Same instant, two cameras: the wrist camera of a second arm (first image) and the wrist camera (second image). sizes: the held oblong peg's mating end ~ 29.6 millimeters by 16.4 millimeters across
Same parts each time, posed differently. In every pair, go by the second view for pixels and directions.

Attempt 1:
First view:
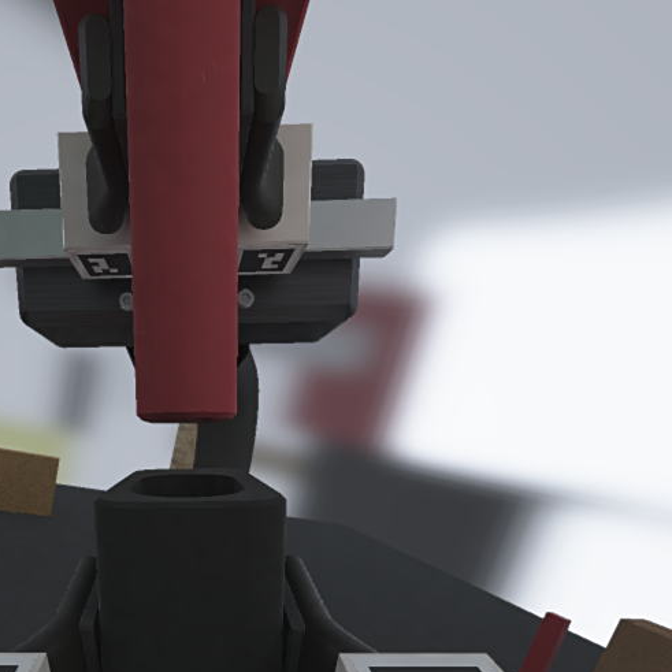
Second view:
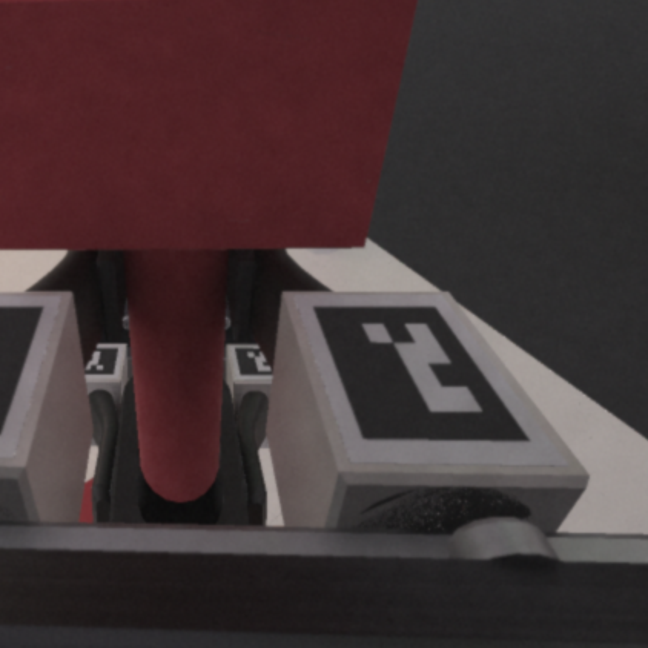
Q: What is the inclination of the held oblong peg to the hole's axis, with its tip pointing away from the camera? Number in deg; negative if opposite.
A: 0
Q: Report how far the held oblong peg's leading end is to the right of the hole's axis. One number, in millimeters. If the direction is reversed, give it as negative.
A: 0.0
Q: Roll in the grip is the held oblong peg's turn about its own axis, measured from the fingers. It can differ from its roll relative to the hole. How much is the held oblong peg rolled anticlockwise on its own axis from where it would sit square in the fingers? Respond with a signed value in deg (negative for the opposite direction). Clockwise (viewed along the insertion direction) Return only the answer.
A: 0
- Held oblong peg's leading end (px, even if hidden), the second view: (178, 420)
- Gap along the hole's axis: 11.3 mm

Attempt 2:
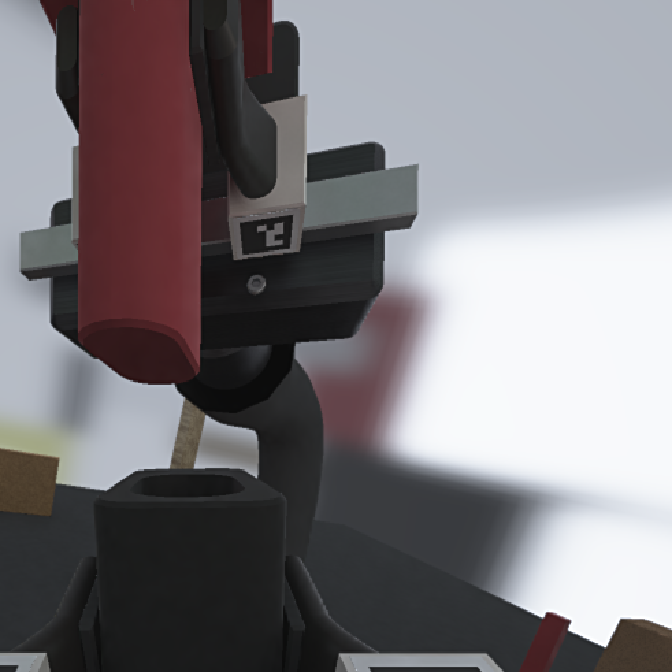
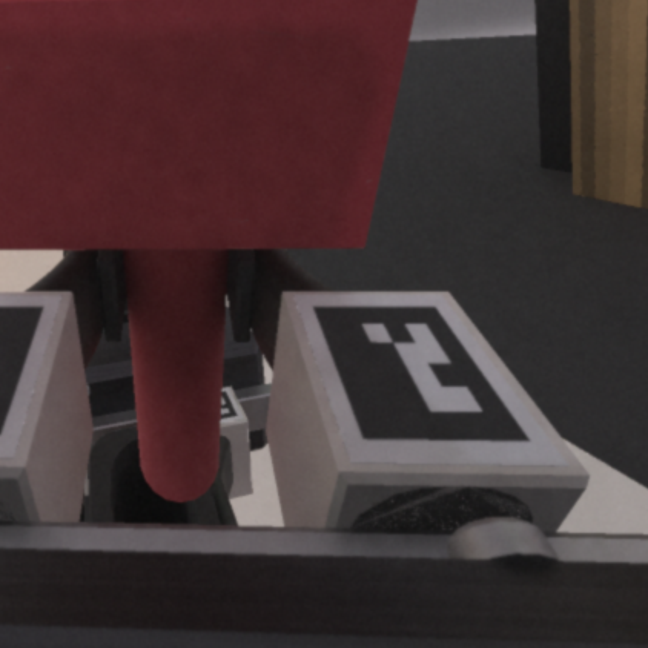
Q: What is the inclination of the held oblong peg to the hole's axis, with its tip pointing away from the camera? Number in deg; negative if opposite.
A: 8
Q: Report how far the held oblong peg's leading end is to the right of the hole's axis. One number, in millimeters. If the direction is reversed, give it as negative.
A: 6.5
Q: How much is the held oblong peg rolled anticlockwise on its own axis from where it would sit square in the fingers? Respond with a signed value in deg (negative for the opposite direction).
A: 0
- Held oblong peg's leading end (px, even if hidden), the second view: (178, 420)
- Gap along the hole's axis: 21.3 mm
